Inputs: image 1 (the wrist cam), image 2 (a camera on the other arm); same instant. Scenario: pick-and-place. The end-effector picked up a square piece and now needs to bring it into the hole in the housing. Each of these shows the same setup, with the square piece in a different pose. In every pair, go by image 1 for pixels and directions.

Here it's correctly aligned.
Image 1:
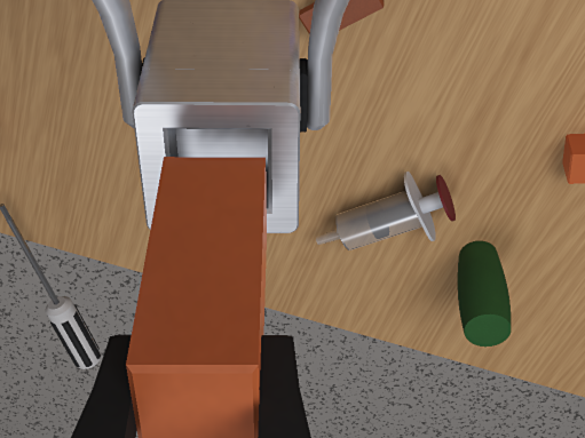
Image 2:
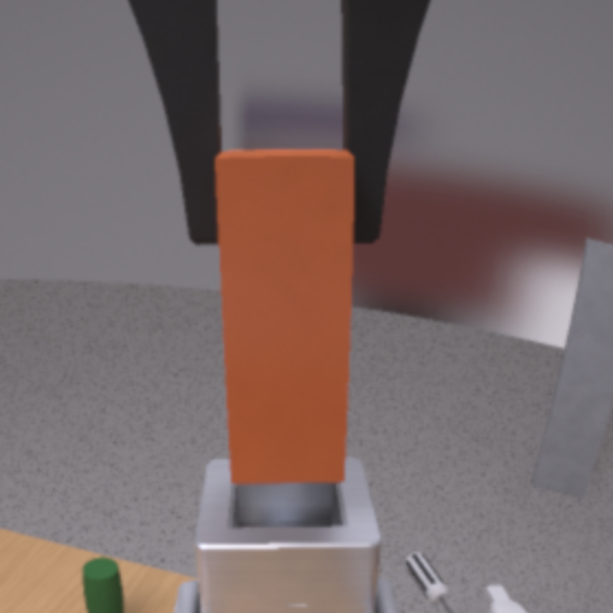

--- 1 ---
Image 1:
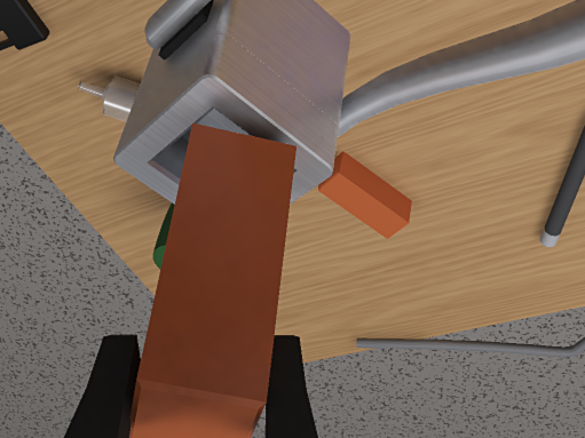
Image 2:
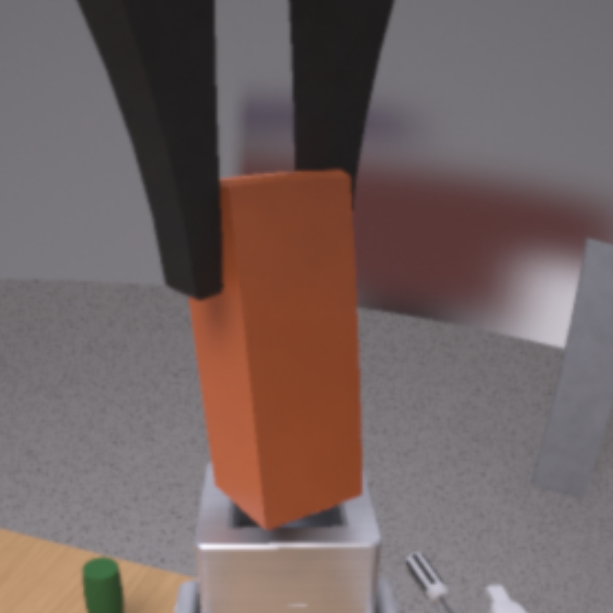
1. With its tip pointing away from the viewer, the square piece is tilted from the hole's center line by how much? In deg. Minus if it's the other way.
-3.4
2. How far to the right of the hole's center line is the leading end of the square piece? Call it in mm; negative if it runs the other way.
3
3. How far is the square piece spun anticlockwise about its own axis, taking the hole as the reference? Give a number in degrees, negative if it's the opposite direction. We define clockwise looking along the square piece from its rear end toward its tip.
29.4
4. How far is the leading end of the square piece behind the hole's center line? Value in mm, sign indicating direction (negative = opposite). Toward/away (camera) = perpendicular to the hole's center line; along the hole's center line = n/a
-5
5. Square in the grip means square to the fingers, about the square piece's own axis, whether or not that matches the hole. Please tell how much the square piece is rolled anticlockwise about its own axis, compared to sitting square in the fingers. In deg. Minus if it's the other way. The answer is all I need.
-12.2
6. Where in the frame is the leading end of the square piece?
(236, 165)
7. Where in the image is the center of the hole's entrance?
(221, 166)

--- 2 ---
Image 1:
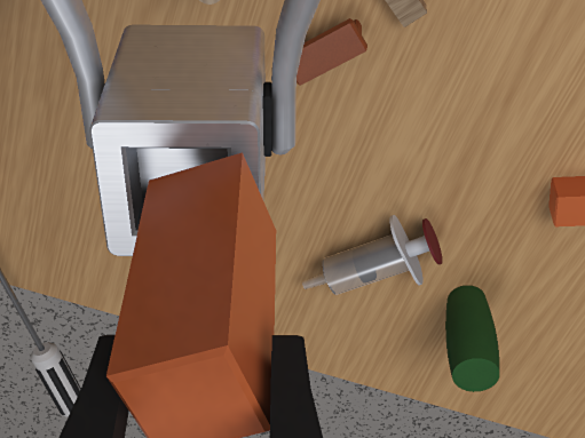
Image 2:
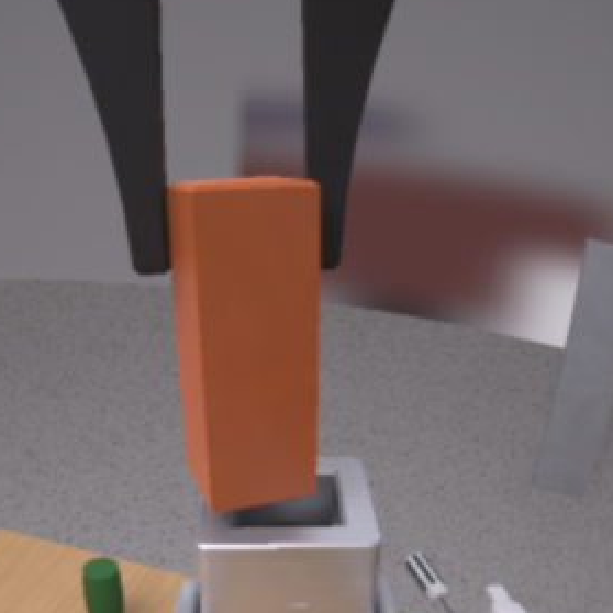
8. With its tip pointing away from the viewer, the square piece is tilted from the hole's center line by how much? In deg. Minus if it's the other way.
-0.6
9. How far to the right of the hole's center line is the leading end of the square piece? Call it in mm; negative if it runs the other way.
7
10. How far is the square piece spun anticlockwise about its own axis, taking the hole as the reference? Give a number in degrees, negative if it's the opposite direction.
19.1
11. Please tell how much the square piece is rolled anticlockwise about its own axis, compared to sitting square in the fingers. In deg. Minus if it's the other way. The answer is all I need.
19.1
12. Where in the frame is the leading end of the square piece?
(214, 203)
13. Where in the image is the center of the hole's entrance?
(179, 193)

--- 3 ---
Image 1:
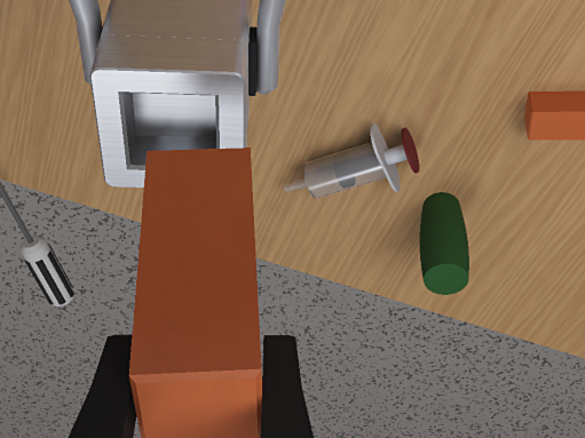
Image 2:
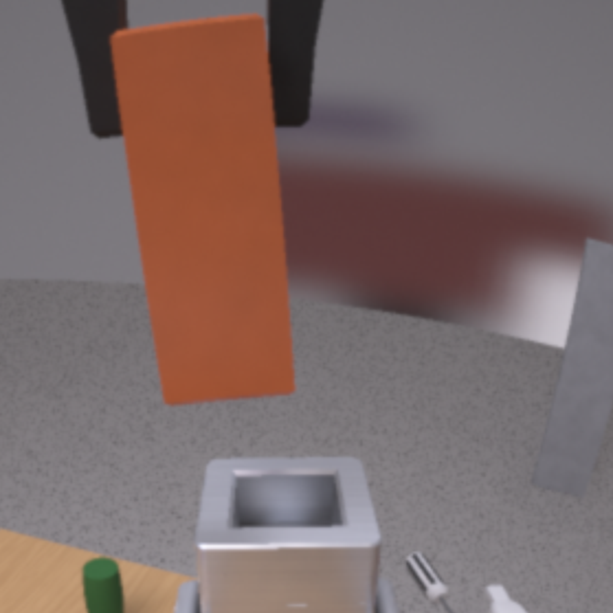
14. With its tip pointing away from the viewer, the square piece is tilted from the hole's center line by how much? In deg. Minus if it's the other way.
0.8
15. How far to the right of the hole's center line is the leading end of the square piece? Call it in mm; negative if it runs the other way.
7
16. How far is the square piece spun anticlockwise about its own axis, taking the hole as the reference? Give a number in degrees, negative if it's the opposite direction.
1.8
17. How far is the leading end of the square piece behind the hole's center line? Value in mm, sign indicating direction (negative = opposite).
-9
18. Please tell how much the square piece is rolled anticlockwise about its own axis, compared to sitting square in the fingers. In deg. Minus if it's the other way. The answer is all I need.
0.0
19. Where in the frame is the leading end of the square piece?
(202, 185)
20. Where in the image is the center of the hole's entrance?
(171, 133)

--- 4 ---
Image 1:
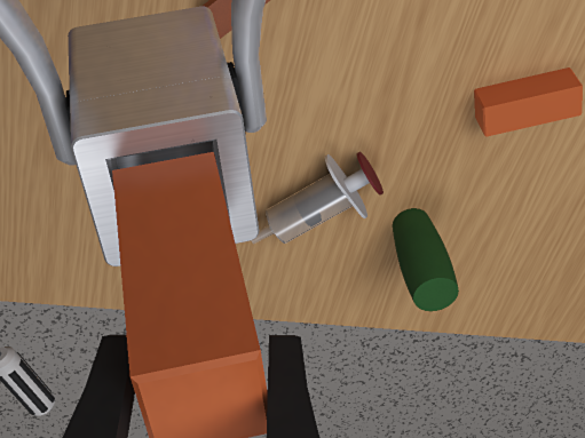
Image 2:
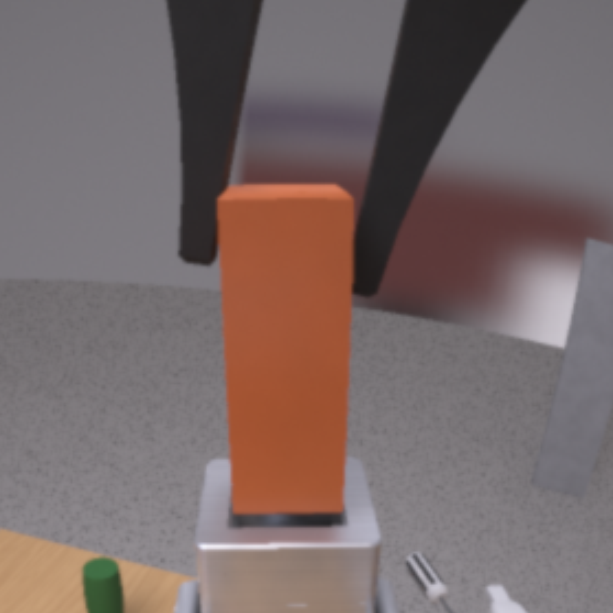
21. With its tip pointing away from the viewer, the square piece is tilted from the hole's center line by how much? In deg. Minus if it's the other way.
0.2
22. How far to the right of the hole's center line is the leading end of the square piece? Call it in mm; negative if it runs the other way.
0
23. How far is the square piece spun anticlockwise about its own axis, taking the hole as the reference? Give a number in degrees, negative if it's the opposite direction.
0.0
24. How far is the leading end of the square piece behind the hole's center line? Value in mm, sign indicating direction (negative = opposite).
0
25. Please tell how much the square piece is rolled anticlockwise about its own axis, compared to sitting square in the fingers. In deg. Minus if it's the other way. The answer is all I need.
5.4
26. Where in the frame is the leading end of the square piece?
(171, 198)
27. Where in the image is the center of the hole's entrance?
(171, 193)

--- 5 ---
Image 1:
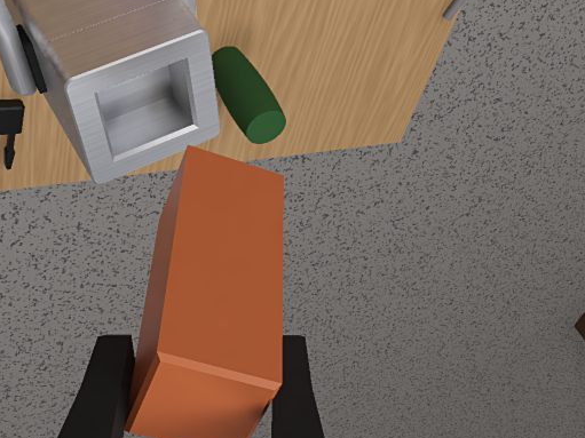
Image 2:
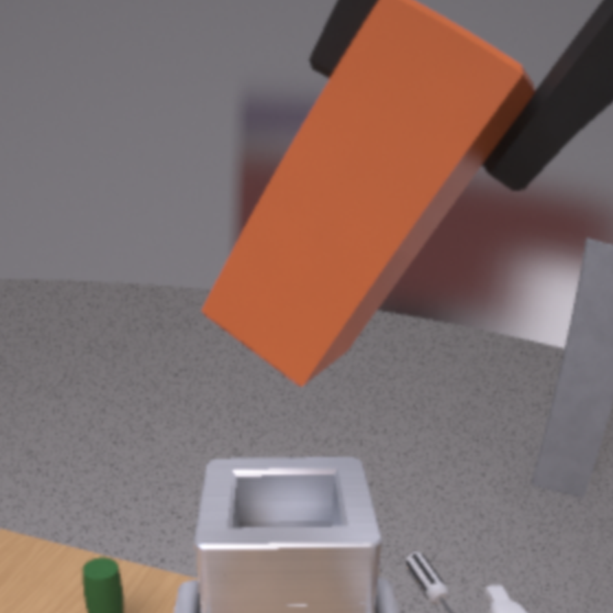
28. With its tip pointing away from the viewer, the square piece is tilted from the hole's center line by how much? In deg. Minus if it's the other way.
22.1
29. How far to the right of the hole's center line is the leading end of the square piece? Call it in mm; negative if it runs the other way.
3
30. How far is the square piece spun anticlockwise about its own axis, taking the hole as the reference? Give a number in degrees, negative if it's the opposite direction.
-26.4
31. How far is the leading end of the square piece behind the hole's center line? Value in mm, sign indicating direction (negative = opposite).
-4
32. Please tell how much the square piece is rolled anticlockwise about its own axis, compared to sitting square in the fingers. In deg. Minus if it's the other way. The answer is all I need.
-21.1
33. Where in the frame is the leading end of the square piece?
(220, 195)
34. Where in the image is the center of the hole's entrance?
(149, 111)
